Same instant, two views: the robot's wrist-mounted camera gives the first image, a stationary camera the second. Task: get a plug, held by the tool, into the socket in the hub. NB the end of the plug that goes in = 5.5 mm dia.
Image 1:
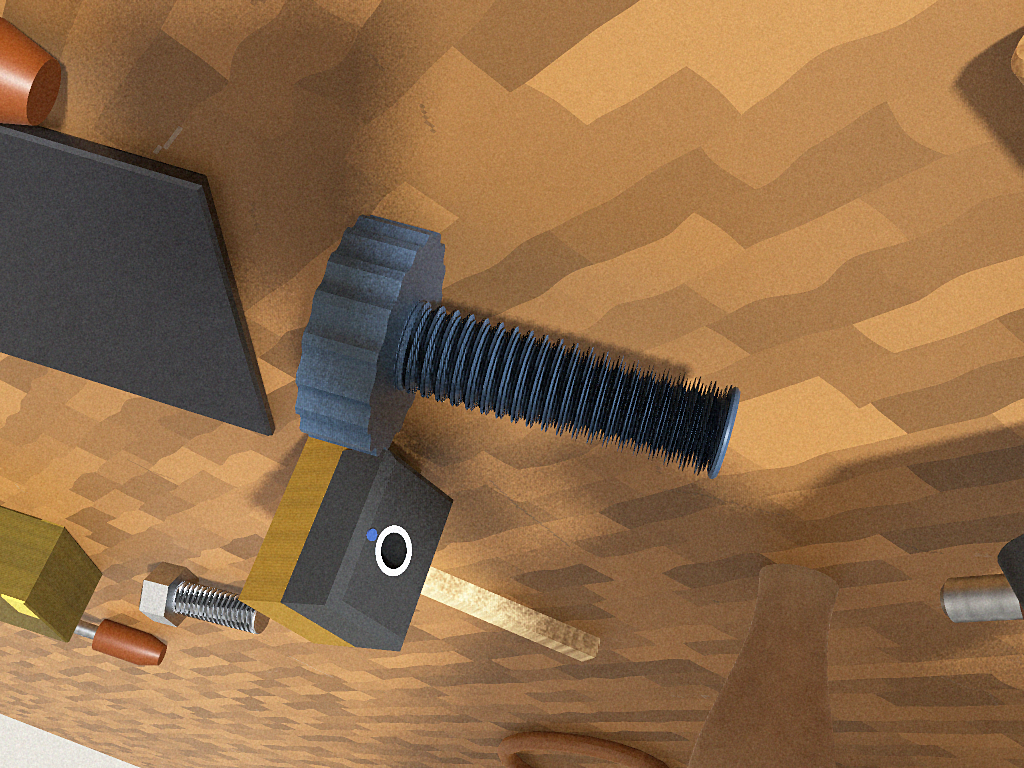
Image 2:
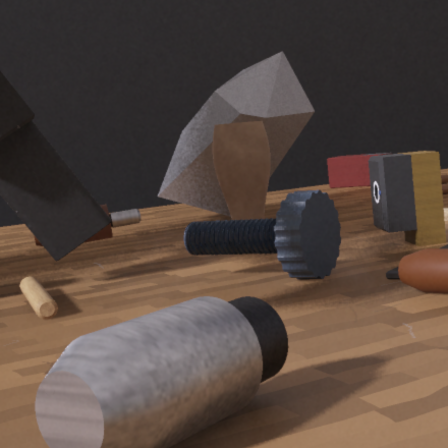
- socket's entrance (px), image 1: [393, 550]
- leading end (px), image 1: [946, 600]
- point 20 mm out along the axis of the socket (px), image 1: [483, 552]
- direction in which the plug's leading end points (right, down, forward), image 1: [-0.72, 0.19, 0.67]
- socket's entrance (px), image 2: [376, 192]
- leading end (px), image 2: [140, 215]
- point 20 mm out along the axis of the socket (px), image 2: [325, 197]
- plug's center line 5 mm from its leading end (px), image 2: [126, 217]
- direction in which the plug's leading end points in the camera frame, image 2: [0.91, -0.17, 0.38]
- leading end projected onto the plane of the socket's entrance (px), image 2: [369, 190]
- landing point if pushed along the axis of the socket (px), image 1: [435, 579]
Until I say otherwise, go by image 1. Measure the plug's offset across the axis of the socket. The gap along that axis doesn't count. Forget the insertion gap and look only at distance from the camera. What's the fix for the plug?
Move it toward the camera.
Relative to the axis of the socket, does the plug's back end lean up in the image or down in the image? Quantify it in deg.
up, 6°
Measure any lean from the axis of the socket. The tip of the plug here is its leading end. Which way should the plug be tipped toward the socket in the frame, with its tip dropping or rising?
rising
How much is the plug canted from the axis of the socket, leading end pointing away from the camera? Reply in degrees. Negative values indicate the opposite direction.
4
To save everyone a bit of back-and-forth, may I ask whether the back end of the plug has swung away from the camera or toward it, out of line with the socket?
Toward
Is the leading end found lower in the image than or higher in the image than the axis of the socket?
lower
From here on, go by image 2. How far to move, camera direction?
11.3 mm toward the camera.
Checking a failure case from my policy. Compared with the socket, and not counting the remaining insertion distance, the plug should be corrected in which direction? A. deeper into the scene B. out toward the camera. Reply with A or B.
B
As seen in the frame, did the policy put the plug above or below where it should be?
Above
